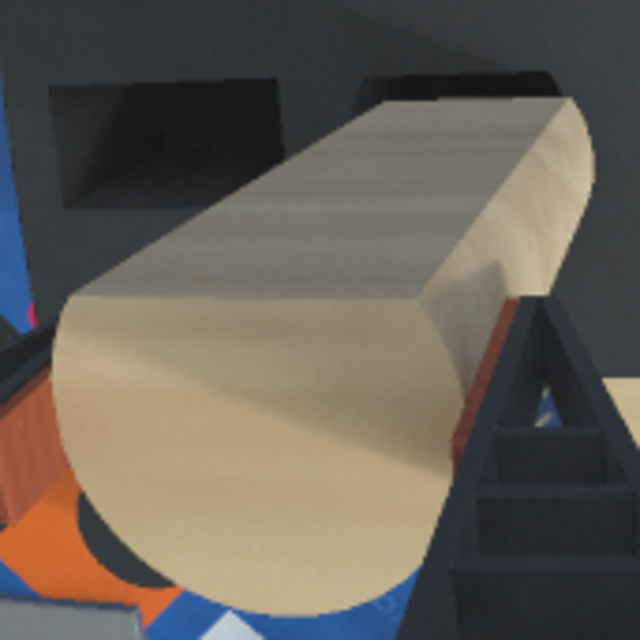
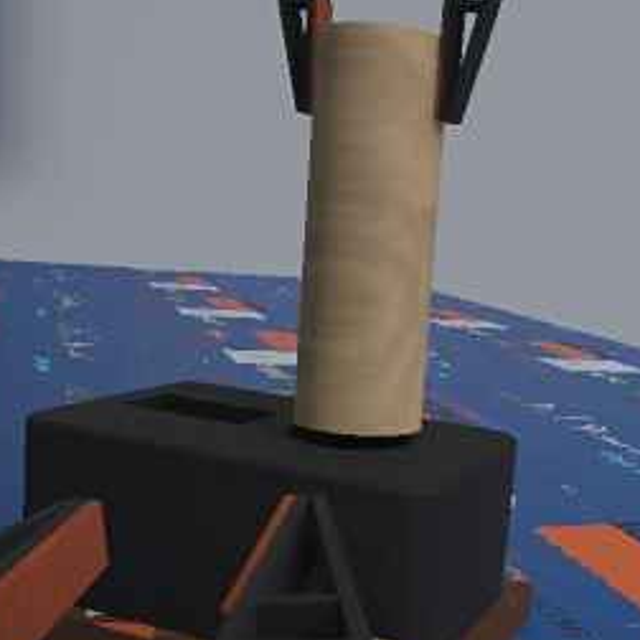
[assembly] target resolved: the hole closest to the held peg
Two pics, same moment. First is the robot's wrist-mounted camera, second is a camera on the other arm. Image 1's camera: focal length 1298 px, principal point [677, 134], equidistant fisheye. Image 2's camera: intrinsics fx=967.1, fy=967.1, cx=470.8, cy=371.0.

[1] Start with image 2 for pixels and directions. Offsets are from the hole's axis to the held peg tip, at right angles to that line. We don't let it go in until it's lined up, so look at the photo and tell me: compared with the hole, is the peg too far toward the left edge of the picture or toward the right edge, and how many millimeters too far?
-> Toward the right edge, 2.0 mm
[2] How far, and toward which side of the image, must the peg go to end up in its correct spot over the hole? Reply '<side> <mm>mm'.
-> left 2.0mm
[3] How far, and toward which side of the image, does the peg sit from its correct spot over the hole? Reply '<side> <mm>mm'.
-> right 2.0mm
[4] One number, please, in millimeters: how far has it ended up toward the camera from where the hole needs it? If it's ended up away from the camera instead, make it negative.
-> +4.5 mm
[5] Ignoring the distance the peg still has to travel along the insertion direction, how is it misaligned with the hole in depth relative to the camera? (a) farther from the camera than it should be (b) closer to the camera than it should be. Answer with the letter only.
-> b
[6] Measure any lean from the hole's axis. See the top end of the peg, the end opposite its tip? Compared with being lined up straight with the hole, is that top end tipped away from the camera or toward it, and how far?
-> Away from the camera, 3 degrees.
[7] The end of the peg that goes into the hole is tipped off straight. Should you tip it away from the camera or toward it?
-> away
